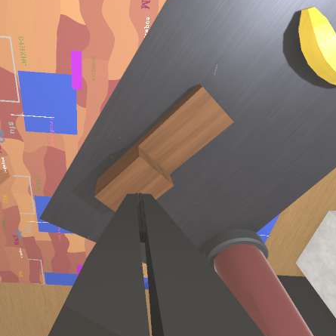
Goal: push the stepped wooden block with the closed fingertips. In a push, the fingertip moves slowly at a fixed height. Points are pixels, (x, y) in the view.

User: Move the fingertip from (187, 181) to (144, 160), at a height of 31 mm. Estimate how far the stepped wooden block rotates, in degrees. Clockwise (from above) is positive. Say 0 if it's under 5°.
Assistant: 0
